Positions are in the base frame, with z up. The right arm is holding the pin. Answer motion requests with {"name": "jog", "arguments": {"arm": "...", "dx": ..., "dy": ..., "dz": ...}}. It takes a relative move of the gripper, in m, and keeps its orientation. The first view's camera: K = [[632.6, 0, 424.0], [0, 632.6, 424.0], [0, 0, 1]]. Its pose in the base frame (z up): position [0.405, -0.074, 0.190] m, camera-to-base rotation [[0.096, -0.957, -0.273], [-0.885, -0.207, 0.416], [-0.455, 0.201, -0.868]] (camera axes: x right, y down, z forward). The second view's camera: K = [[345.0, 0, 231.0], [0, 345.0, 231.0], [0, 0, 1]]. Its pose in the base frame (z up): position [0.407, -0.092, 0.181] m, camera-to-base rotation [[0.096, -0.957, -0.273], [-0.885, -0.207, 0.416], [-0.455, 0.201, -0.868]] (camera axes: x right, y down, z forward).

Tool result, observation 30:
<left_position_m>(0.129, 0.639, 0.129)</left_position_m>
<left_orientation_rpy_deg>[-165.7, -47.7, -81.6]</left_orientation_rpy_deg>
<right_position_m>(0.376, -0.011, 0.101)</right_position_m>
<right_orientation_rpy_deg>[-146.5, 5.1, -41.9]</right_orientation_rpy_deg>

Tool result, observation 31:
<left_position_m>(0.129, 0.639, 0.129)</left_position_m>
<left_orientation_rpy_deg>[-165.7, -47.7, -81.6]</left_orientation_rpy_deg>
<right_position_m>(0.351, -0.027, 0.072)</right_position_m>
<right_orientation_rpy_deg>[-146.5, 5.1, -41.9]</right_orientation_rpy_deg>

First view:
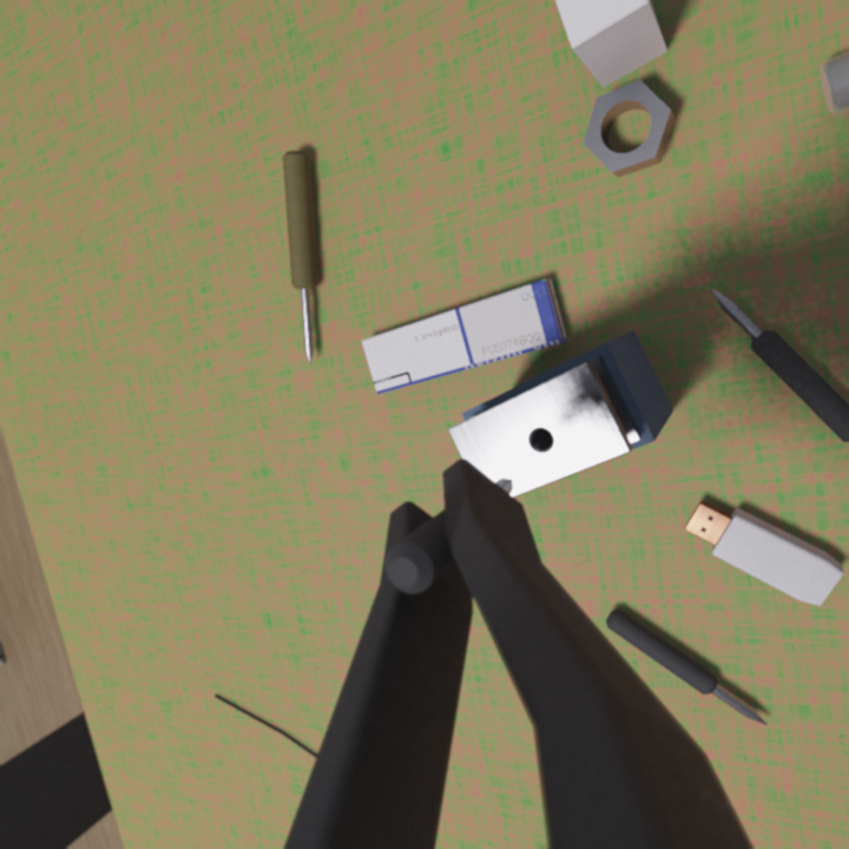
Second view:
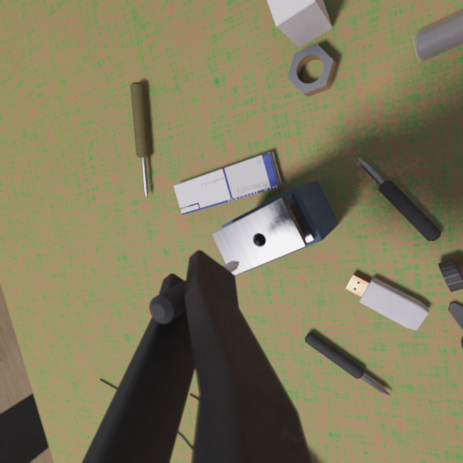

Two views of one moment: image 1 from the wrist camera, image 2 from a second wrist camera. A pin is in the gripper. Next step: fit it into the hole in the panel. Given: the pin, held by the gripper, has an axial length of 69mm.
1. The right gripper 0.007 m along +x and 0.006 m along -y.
{"name": "jog", "arguments": {"arm": "right", "dx": 0.007, "dy": -0.006, "dz": 0.000}}
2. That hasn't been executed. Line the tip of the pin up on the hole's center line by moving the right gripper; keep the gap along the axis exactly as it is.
{"name": "jog", "arguments": {"arm": "right", "dx": 0.006, "dy": 0.000, "dz": 0.000}}
